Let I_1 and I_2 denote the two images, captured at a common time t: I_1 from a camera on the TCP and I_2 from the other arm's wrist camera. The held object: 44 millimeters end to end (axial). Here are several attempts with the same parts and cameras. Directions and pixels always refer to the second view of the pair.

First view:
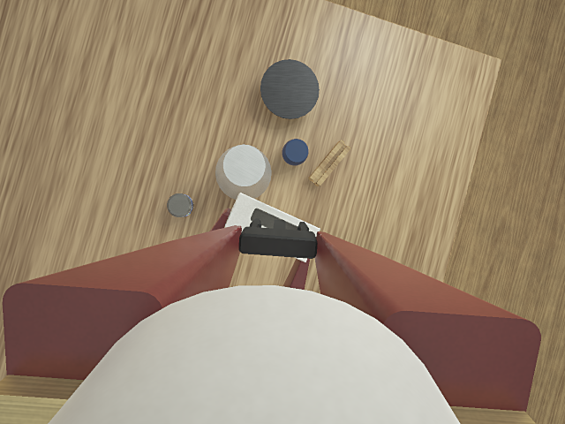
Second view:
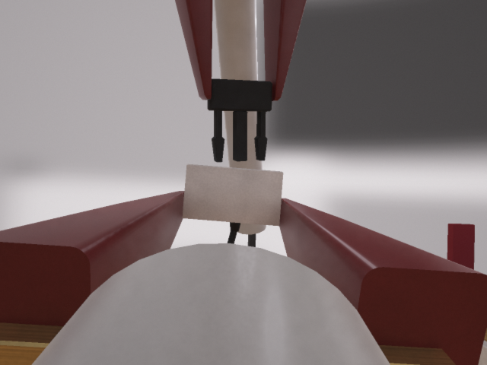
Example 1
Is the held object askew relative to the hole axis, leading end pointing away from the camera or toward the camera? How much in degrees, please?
12° away

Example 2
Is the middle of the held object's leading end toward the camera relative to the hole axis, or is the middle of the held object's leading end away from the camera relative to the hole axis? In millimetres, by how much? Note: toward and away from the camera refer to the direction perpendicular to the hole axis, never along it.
0.0 mm

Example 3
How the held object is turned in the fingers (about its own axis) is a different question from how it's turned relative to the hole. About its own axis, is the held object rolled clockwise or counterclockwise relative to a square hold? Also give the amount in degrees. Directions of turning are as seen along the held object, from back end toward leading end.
0°

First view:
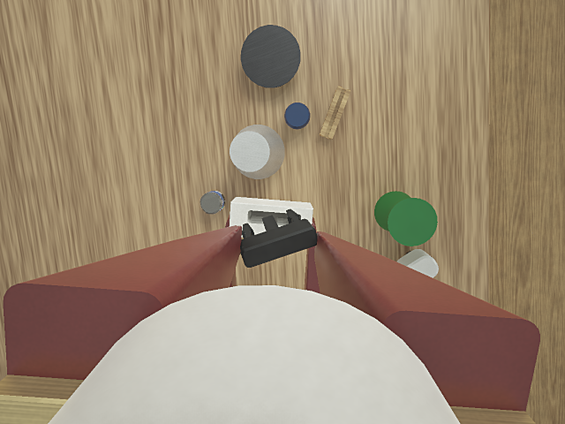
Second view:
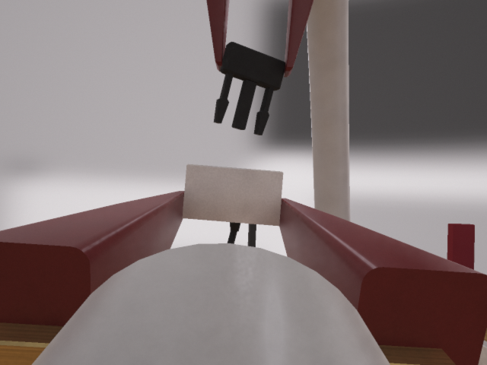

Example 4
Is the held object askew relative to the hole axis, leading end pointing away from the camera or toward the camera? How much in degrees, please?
5° away

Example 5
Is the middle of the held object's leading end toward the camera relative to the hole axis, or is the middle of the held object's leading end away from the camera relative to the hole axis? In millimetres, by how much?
2.1 mm away

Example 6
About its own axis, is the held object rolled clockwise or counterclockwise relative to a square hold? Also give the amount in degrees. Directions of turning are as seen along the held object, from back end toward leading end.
21° counterclockwise

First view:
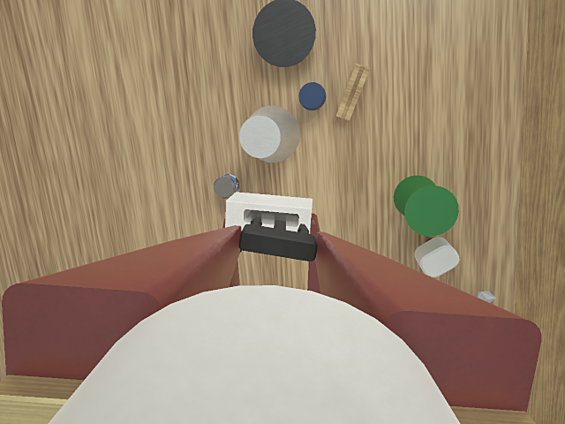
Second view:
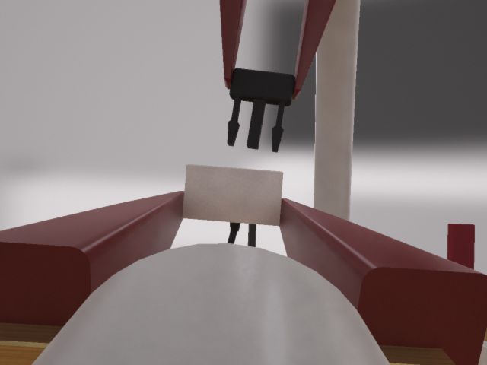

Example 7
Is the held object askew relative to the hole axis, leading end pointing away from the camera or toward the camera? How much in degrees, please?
3° toward

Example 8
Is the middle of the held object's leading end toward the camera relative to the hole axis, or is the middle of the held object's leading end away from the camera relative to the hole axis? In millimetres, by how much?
0.7 mm toward

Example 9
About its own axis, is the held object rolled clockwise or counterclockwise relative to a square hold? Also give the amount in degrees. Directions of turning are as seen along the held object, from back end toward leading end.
5° clockwise
